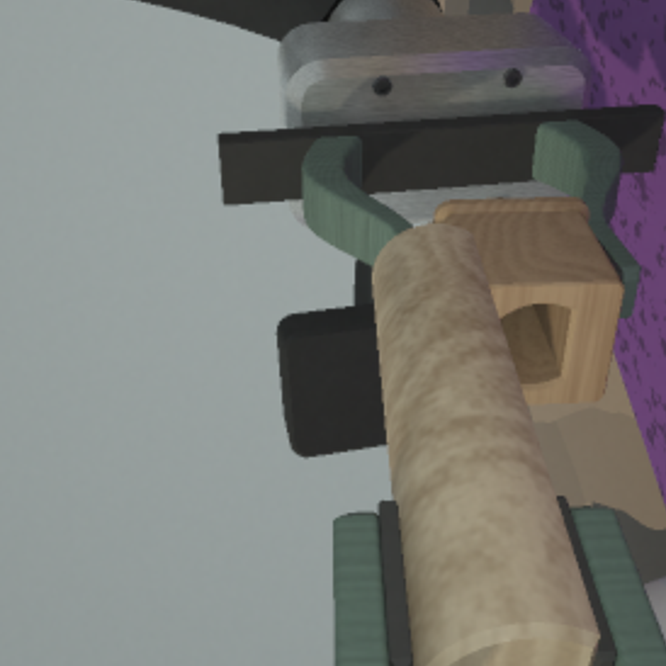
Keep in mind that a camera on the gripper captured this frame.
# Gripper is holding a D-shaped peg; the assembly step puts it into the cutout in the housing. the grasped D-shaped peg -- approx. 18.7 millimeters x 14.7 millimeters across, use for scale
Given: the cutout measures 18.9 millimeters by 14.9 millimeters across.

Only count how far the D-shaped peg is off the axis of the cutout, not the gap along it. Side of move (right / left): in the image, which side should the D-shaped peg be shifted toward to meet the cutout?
Right
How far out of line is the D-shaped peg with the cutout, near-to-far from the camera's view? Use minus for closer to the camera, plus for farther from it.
-30.2 mm
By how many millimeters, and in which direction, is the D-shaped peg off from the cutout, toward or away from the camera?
30.2 mm toward the camera
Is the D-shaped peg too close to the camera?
Yes.
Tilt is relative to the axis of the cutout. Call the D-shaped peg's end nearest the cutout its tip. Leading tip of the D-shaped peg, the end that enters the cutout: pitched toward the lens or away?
Away
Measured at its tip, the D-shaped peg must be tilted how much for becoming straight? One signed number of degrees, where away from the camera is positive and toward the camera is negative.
-2°
